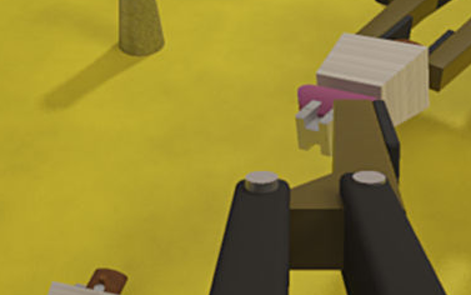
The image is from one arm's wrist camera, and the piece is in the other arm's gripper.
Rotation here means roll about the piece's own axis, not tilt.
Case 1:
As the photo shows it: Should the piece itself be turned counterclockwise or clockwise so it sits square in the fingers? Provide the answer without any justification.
Clockwise
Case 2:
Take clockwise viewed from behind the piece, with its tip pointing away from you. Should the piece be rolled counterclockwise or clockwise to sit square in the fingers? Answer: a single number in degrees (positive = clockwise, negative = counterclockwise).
-10
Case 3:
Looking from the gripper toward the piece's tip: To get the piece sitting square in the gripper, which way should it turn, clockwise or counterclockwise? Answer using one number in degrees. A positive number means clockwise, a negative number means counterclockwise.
-10
